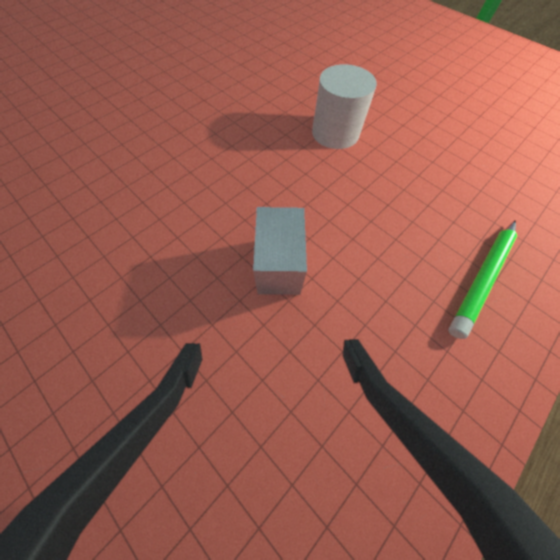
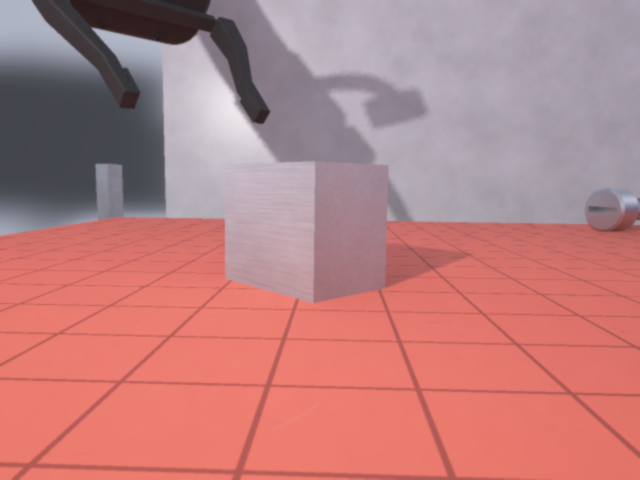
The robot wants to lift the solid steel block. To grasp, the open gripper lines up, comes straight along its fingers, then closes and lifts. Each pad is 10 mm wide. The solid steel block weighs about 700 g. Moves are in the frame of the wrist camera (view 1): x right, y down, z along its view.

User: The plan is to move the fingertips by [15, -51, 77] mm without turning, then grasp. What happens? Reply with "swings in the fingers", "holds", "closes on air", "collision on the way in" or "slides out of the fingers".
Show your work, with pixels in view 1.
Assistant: Open fingertips: [252, 258] and [337, 256]
Their height above the table: 25 mm
Way in: clear.
The fingers overlap it by 30 mm from their tips.
Width at the pads: 37 mm
Once gripped, the pads press on it head-on.
Weight: about 700 g
Center of mass: [279, 253]
The pads can hold that.
Answer: holds

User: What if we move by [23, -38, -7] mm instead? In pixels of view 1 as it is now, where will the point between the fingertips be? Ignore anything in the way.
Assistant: [323, 269]

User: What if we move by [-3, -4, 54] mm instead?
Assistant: [270, 322]
